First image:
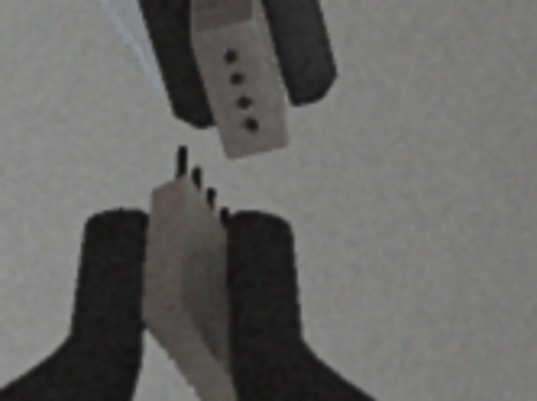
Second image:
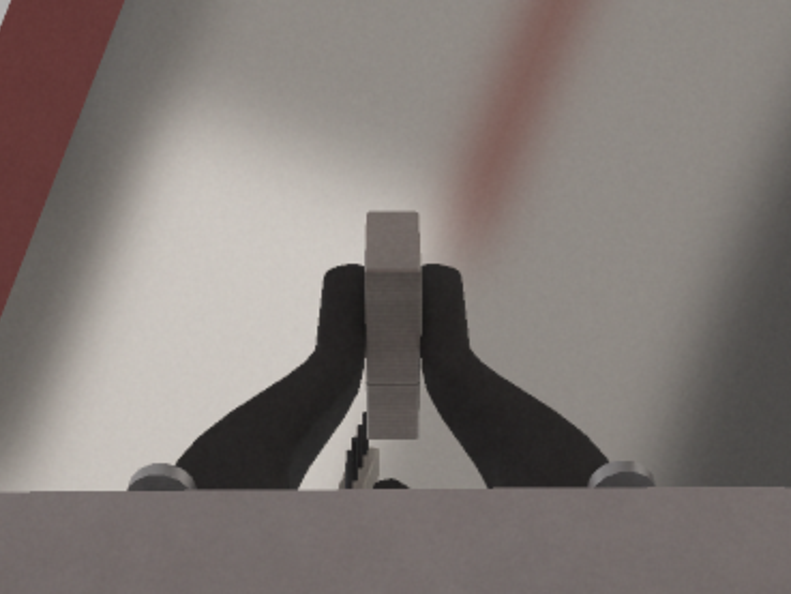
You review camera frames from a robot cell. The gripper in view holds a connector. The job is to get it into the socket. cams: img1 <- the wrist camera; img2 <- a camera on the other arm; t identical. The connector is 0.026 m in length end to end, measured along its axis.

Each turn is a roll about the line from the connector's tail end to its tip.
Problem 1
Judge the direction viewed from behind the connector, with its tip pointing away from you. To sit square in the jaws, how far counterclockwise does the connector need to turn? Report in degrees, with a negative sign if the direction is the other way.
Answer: -31

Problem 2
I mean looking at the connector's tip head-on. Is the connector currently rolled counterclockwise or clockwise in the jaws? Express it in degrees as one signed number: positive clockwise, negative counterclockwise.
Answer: 31

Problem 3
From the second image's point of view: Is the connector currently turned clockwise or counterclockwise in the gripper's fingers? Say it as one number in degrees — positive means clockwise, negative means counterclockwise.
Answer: 31

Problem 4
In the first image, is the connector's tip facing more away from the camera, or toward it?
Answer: away

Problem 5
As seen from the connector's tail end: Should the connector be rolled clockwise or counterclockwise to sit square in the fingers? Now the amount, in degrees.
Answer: 31 degrees clockwise
